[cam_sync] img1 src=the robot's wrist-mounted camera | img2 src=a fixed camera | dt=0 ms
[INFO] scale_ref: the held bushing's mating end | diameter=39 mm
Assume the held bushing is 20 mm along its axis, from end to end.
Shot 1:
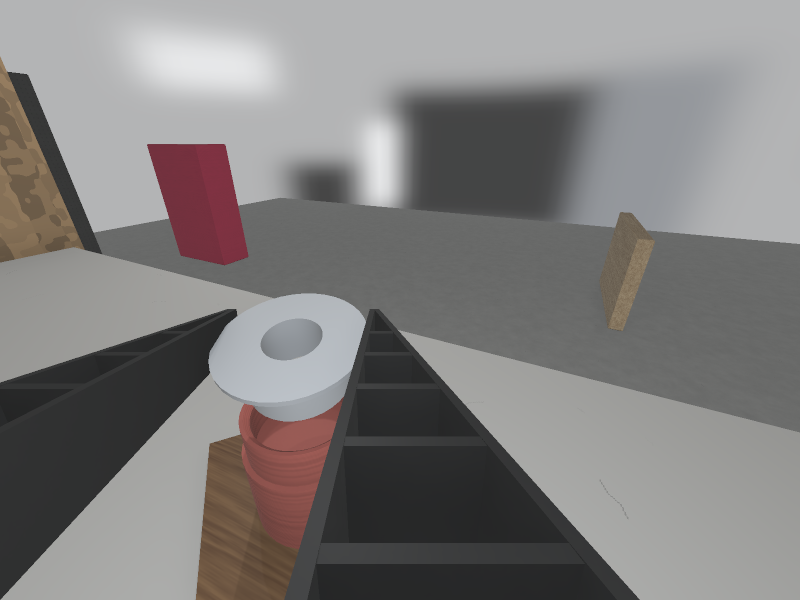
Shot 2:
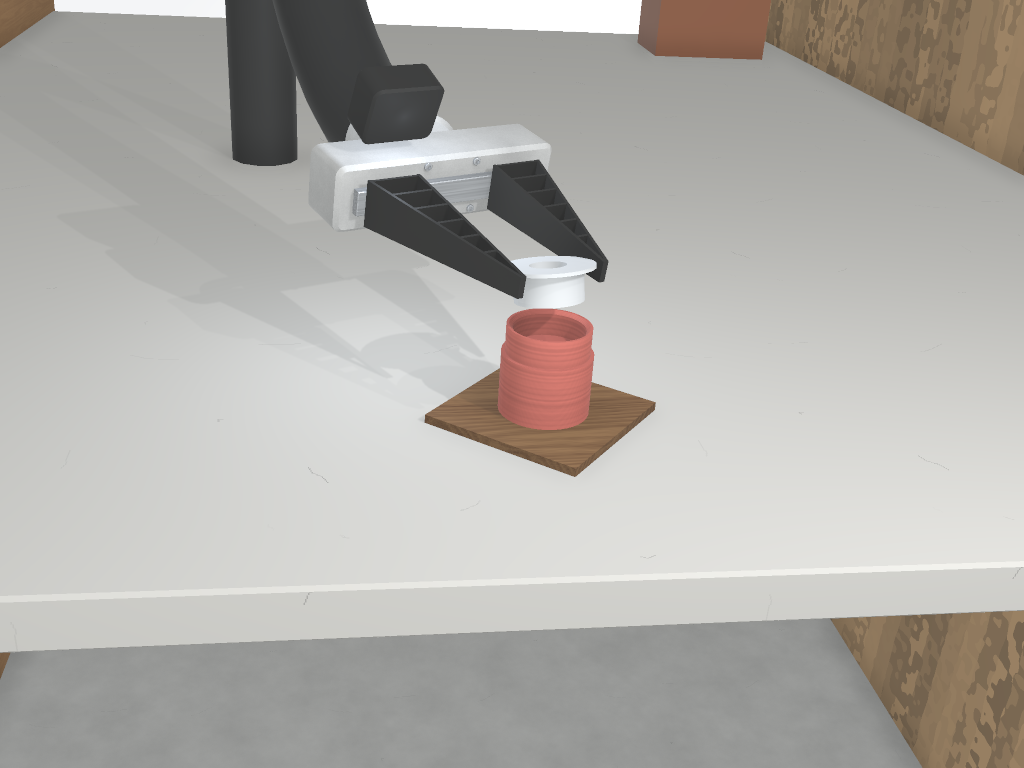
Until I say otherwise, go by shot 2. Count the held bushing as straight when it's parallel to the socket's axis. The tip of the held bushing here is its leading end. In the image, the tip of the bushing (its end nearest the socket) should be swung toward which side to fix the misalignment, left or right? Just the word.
left
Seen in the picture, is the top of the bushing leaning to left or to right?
left
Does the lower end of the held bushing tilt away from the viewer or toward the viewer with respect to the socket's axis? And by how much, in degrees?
toward, 9°
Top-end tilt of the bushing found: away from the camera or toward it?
The top end is tilted 9° away from the camera.
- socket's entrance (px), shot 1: (303, 404)
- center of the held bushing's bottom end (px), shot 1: (302, 375)
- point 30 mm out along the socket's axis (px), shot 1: (293, 341)
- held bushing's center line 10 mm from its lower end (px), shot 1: (297, 357)
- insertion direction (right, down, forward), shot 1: [0.00, 0.90, 0.44]
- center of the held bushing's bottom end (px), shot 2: (549, 300)
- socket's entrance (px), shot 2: (549, 324)
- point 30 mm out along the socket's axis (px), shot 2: (554, 274)
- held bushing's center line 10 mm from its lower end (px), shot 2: (548, 282)
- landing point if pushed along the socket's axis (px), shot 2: (547, 325)
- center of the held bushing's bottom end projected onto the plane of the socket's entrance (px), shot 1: (306, 404)
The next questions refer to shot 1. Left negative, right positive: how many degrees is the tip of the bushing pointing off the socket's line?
4°
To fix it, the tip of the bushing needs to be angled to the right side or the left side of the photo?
It needs to be angled to the left side.
